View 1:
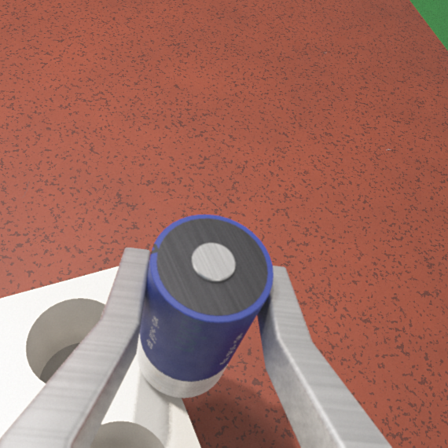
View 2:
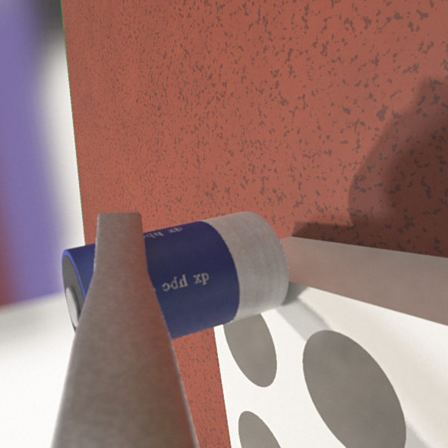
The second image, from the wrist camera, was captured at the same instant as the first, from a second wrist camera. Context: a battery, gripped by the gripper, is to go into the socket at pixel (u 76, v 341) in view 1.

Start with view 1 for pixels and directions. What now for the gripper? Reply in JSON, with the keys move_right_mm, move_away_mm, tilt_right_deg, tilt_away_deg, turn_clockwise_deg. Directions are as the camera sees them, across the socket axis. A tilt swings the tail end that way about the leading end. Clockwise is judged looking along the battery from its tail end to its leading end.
{"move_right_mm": -38.3, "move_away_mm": 2.8, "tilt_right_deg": 0, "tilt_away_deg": 1, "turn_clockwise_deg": 0}
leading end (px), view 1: [182, 351]
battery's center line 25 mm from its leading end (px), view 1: [192, 321]
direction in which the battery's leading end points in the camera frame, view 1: [-0.17, 0.62, 0.77]
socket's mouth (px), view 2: [247, 339]
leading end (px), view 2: [255, 260]
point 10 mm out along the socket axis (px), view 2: [223, 346]
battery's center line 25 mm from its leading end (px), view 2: [187, 277]
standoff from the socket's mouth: 3.5 mm
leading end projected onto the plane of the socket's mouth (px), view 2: [264, 258]
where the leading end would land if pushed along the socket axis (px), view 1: [180, 355]
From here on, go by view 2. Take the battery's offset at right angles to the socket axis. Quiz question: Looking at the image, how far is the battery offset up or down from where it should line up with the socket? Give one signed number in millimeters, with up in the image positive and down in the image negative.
+25.0 mm
